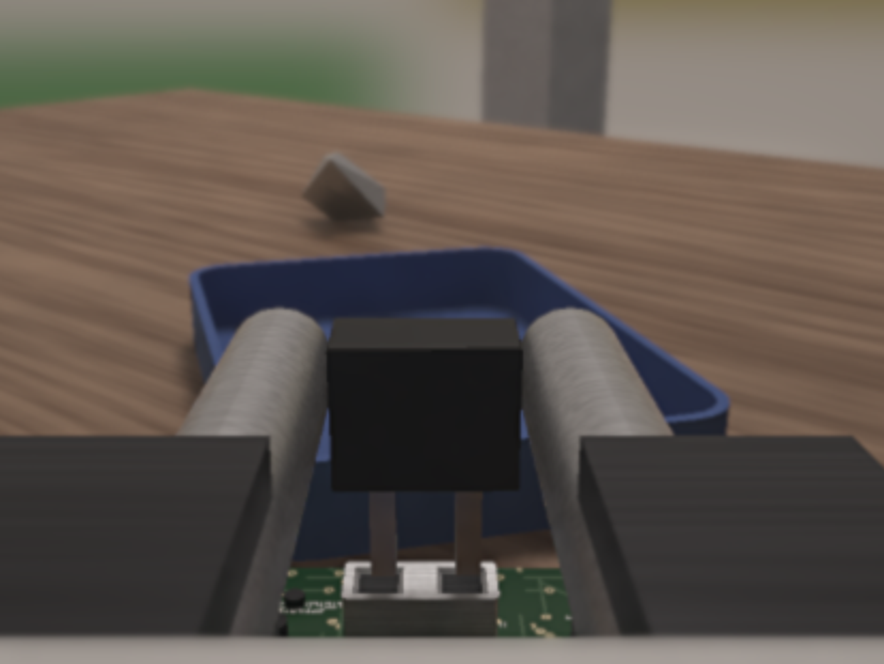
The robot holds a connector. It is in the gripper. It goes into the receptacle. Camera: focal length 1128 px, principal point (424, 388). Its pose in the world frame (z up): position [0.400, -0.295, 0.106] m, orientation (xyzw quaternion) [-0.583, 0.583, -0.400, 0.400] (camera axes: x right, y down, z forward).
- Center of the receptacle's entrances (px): (420, 579)

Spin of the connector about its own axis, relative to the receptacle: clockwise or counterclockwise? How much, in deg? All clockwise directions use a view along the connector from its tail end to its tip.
0.0 degrees
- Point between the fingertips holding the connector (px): (424, 365)

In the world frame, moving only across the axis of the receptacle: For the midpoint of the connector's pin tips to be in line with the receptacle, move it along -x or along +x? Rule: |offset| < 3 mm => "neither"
neither

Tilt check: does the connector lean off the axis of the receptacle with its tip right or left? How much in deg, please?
Right, 0.3 degrees
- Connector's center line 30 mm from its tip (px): (424, 373)
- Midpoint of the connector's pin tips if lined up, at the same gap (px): (420, 570)
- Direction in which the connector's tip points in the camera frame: [0.01, 0.93, 0.36]

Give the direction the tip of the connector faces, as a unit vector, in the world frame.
[0.00, -0.01, -1.00]

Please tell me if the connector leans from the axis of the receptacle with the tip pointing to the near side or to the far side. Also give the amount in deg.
Far side, 0.1 degrees
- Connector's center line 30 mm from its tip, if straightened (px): (426, 373)

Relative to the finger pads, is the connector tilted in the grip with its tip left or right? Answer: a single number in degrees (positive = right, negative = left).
0.3

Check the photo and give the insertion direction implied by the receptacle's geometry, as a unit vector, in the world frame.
[0.00, 0.00, -1.00]
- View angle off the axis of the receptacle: 59.3 degrees
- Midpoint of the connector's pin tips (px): (426, 569)
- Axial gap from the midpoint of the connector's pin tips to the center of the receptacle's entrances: 0.002 m
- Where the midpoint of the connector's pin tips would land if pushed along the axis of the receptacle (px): (426, 578)
